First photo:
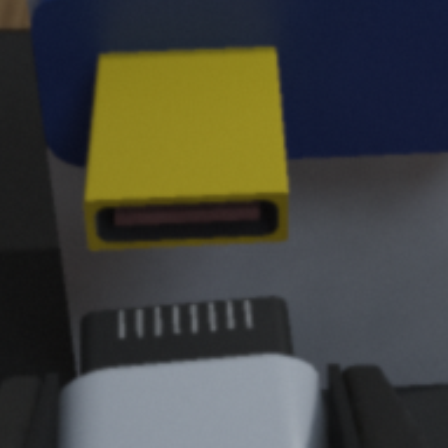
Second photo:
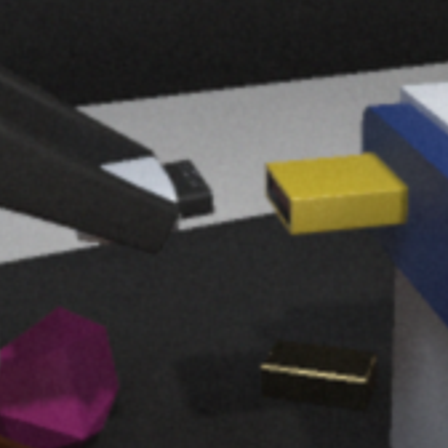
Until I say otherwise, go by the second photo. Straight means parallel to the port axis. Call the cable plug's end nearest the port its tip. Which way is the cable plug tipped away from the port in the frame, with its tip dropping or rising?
rising

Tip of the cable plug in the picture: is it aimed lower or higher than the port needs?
higher

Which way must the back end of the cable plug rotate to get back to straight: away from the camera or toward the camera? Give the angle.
Away from the camera, 2°

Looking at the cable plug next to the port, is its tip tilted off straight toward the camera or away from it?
Its tip is tilted off away from the camera.

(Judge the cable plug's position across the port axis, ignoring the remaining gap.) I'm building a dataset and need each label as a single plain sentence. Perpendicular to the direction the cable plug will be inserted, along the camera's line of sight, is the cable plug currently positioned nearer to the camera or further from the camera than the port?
It is positioned nearer to the camera.

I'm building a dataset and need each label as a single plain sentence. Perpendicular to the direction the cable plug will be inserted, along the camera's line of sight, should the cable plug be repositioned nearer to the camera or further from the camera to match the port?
It should be repositioned further from the camera.

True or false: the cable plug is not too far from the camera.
True

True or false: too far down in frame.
False

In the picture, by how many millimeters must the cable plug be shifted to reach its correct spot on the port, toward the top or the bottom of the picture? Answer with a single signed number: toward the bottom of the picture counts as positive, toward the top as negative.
+4.7 mm

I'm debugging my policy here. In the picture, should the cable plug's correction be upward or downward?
Downward
